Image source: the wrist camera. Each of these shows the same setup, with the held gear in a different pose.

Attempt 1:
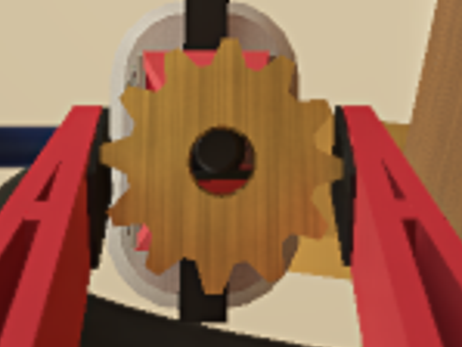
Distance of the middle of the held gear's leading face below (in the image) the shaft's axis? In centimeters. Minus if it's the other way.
0.17

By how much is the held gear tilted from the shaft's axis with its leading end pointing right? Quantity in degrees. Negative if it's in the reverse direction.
1.7

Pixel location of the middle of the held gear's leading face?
(222, 161)

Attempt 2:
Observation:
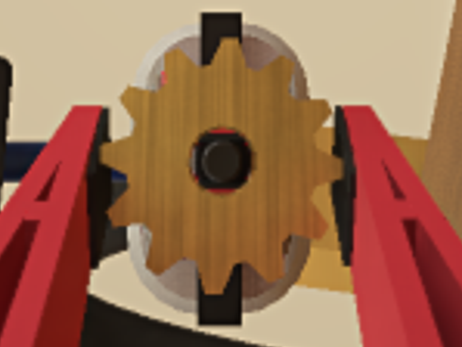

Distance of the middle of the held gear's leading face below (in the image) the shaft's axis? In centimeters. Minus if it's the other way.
0.00

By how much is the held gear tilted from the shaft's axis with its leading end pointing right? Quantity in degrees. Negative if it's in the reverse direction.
0.0

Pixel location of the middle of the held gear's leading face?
(222, 161)

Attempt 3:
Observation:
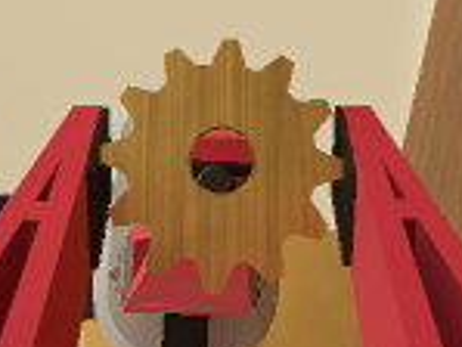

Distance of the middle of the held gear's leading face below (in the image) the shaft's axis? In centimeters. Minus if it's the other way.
-0.16

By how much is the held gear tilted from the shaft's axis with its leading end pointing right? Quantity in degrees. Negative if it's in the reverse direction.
3.4

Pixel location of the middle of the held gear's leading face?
(222, 161)

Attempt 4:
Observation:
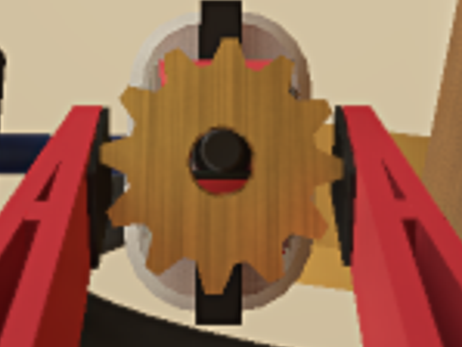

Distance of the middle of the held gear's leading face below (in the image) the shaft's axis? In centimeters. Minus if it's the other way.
0.18

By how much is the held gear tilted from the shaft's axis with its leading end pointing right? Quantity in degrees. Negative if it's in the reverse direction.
0.0

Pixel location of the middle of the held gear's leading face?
(222, 161)

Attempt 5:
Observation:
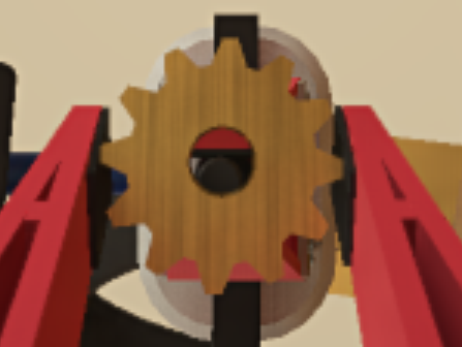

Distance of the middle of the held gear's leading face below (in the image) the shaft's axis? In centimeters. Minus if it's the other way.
-0.29

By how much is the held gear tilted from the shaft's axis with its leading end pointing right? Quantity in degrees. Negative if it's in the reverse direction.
-2.4

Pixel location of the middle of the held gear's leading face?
(222, 161)

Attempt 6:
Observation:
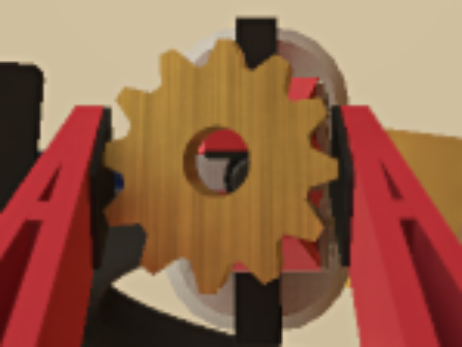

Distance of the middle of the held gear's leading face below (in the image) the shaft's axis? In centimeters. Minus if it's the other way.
-0.30

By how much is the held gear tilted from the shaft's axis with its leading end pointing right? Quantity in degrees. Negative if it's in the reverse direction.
4.1

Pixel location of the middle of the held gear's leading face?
(227, 161)

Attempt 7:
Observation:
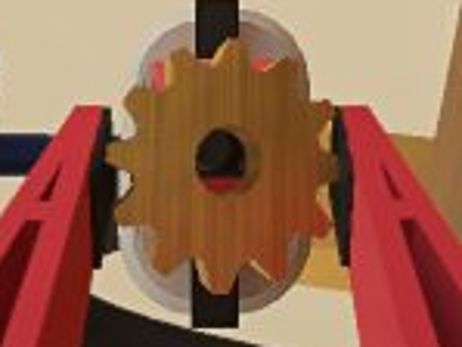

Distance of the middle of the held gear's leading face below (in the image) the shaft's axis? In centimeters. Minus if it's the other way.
0.21

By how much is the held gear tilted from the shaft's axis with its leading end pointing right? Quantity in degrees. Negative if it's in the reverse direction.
-8.0

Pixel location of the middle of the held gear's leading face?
(216, 161)

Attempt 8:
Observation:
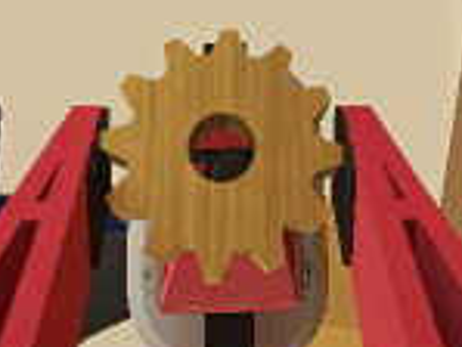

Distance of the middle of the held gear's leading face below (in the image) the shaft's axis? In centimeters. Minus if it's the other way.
-0.20

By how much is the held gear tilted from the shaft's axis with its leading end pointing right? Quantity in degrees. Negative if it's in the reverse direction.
0.8

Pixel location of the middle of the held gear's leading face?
(222, 162)
